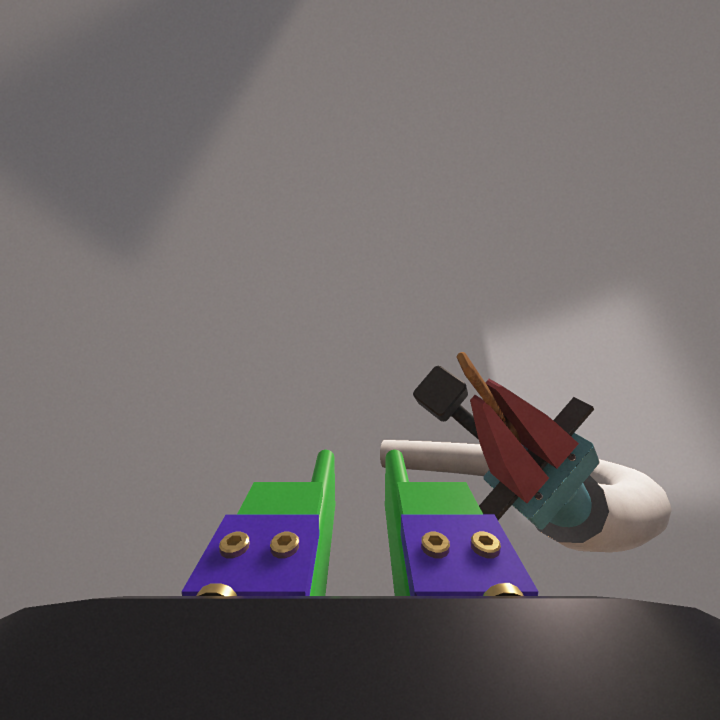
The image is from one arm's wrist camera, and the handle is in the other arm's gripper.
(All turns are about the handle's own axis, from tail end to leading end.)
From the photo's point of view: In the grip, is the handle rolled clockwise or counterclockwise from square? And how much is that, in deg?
Clockwise, 28°

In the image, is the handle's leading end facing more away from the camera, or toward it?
Toward

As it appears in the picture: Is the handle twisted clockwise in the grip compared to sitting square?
Yes

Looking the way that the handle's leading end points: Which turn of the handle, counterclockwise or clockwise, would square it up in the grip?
Clockwise
